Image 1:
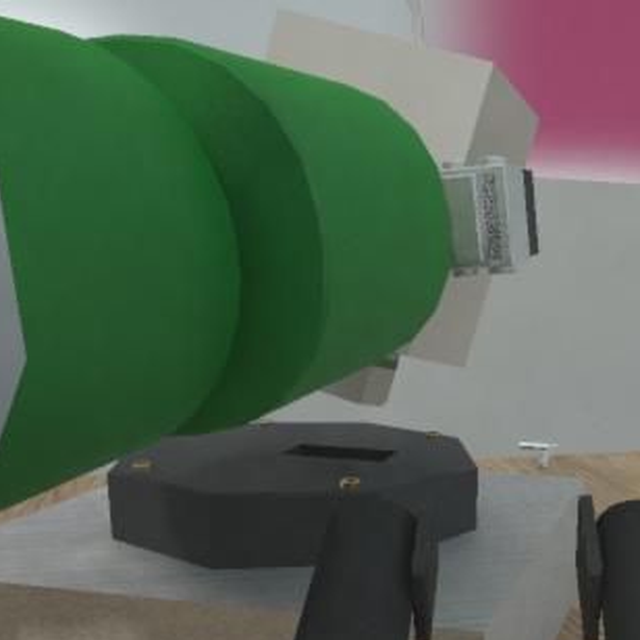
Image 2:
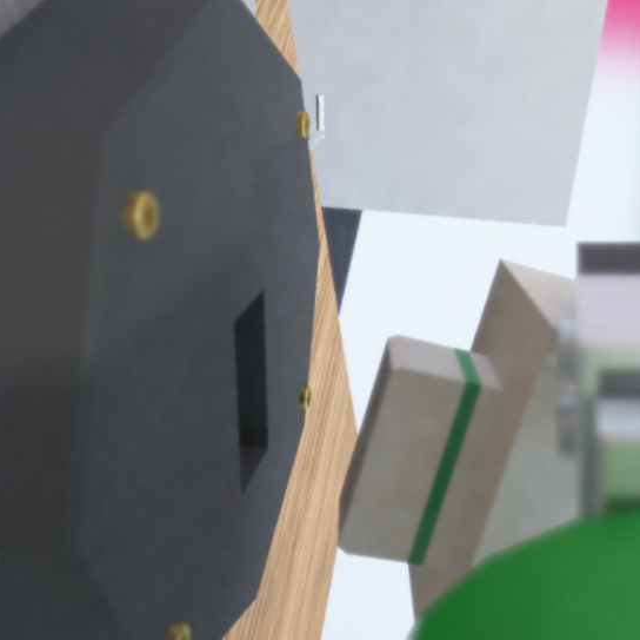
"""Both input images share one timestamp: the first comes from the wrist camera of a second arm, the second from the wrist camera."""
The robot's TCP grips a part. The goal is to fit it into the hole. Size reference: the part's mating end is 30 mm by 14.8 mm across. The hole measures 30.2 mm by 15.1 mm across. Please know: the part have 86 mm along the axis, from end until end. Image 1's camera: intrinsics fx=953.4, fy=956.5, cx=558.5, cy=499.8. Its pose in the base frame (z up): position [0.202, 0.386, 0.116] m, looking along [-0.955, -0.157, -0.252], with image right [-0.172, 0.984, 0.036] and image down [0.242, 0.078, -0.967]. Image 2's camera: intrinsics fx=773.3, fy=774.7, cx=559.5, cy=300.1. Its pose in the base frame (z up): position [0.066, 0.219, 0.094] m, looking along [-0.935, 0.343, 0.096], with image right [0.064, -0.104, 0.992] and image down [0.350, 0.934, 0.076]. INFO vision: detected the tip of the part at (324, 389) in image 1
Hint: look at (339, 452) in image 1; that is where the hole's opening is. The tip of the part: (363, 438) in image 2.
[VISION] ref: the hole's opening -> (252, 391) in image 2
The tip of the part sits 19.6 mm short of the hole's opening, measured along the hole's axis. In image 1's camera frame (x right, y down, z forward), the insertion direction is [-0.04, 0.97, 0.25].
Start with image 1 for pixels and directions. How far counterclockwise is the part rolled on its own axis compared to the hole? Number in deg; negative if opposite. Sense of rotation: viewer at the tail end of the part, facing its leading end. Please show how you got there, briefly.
Across its leading end, its midline runs from (278, 373) to (370, 405)
Matched to the hole, that would run from (276, 373) to (373, 405)
So it's rolled about 6° clockwise
So: -6
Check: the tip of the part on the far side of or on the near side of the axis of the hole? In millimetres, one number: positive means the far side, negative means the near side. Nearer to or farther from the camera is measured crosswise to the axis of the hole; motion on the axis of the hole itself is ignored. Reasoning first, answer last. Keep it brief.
Image 1: leading end at (324, 389), hole at (339, 452)
Image 2: leading end at (363, 438), hole at (252, 391)
Let g be the gap along the axis, d the offset away from image 1's camera, and s the offset to the right in image 1
s ≈ -3.8 mm
In image 1 it looks 17.0 mm out along the axis: 0.98 g + 0.21 d = 17.0
In image 2 it looks 6.0 mm across the axis (down is positive): -0.78 d + 0.63 s = 6.0
Solving: g = 19.7 mm, d = -10.8 mm
So: -10.8
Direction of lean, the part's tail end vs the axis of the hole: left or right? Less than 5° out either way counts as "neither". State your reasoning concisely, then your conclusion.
Leading end at (324, 389)
50 mm back along its center line: (376, 205)
If it were straight, that would be at (319, 193)
The difference has a component of 57.0 px right
At about 3.97 px/mm, that's 57.0 / 3.97 = 14.4 mm
Its tail end leans asin(14.4 / 50) = 17° that way, so its leading end points left
So: right
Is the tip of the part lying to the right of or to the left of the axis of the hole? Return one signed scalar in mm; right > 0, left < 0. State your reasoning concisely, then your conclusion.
Leading end at (324, 389), hole at (339, 452)
Gap along the axis ≈ 19.6 mm
Pushed straight in, it lands at (326, 461)
Its miss has a component of 14.1 px left
Scale that way ≈ 3.68 px/mm
Offset = 14.1 / 3.68 = 3.8 mm
So: -3.8
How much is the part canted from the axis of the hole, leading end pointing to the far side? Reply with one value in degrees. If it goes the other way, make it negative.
-3
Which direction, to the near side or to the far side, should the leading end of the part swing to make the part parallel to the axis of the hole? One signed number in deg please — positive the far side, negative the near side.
3
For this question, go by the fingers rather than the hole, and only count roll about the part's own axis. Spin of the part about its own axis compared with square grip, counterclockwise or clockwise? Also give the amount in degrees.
clockwise, 4°
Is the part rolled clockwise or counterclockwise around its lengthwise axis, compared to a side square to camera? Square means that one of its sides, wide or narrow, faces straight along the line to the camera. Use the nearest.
clockwise
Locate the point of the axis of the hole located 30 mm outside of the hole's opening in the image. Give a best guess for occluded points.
(337, 346)
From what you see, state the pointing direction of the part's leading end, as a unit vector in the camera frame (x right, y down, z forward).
[-0.30, 0.94, 0.13]
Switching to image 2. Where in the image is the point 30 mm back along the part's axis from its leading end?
(545, 474)
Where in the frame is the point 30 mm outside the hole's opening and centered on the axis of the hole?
(438, 402)
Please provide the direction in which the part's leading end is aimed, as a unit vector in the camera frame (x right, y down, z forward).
[-0.91, -0.25, -0.32]
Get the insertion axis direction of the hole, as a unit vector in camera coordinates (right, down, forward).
[-0.99, -0.08, -0.10]
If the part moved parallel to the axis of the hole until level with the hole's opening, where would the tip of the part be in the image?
(229, 430)
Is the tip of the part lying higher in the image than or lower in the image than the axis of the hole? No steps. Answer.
lower
